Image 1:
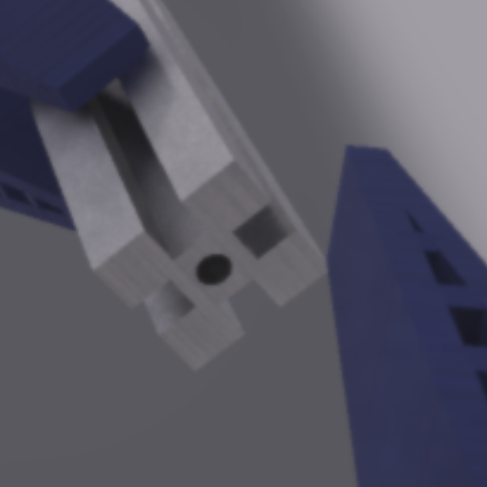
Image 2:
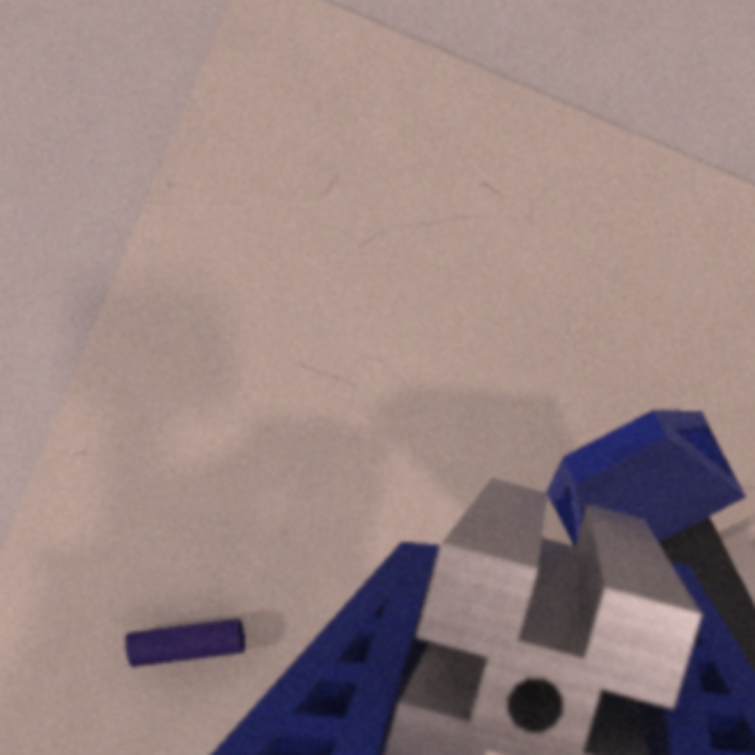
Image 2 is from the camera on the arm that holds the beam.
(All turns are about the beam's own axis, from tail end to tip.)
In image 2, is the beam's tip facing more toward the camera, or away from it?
Away

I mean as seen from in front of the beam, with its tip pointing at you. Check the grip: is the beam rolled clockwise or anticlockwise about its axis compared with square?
Anticlockwise
